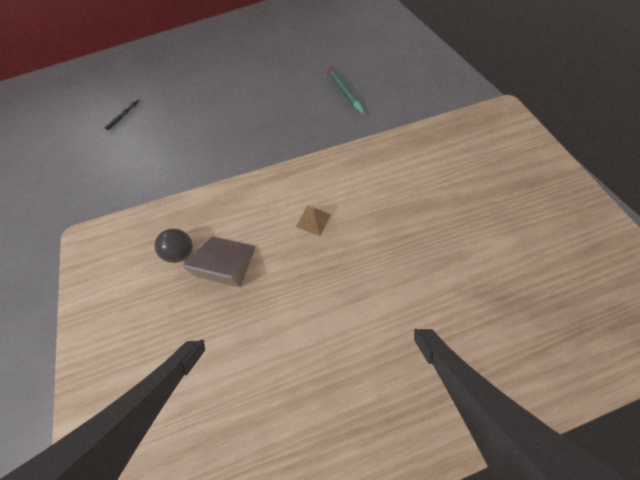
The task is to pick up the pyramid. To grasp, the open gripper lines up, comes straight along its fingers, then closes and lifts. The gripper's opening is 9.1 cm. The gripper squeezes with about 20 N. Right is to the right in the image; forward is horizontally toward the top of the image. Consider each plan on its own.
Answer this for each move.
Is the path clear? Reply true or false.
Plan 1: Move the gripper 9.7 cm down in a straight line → true
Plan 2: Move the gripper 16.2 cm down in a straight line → false
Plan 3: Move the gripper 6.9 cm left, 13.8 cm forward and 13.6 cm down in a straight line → false
